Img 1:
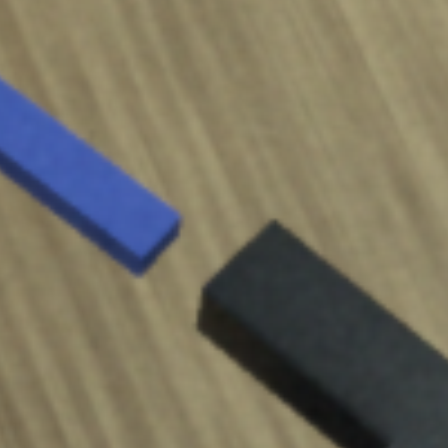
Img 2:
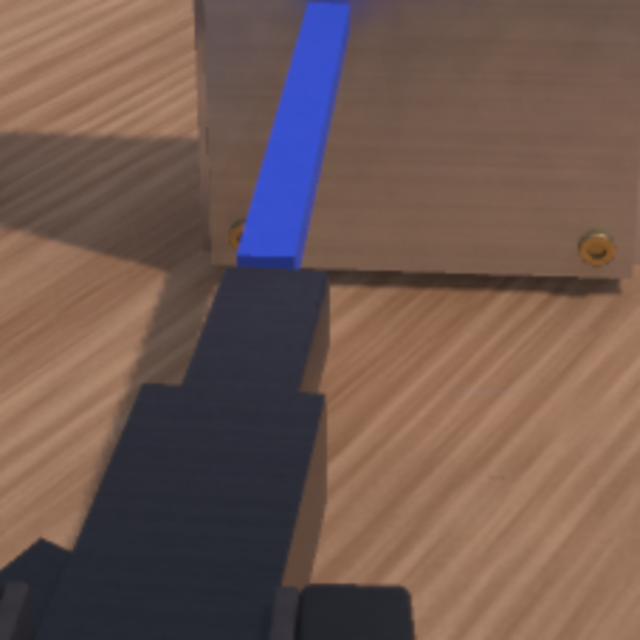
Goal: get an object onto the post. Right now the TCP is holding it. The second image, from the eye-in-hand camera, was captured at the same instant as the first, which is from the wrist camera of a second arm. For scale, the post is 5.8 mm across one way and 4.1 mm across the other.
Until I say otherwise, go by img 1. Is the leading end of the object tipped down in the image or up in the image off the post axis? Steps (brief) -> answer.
Leading end at (233, 273)
20 mm back along its center line: (405, 414)
If it were straight, that would be at (411, 408)
The difference has a component of 7.7 px down in the image
At about 11.4 px/mm, that's 7.7 / 11.4 = 0.7 mm
Its tail end leans asin(0.7 / 20) = 2° that way, so its leading end points up in the image
So: up
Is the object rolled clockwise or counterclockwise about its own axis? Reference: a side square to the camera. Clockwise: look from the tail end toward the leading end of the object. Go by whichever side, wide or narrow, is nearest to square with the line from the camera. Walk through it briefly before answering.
Across its leading end, its midline runs from (196, 309) to (269, 237)
Square to the camera, that would run from (197, 316) to (268, 229)
So it's rolled about 24° clockwise
So: clockwise
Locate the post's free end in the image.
(160, 247)
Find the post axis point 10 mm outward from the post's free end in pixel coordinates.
(246, 313)
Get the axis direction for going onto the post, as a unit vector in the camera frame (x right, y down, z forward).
[-0.75, -0.57, 0.33]
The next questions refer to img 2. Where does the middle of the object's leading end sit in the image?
(278, 305)
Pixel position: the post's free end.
(265, 274)
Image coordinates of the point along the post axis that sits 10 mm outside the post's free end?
(252, 329)
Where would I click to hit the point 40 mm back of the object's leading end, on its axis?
(189, 592)
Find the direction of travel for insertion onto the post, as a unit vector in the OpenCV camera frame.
[0.04, -0.35, 0.94]
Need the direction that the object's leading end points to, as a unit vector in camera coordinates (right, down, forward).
[0.08, -0.34, 0.94]
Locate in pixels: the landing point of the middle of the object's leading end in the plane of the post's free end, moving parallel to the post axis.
(286, 269)
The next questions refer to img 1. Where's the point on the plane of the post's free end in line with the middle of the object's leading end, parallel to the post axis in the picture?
(175, 229)
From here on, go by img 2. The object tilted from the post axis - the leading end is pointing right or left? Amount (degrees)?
right, 2 degrees
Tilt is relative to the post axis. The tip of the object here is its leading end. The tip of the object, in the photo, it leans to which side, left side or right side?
right
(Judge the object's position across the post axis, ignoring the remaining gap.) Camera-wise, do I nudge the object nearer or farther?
farther
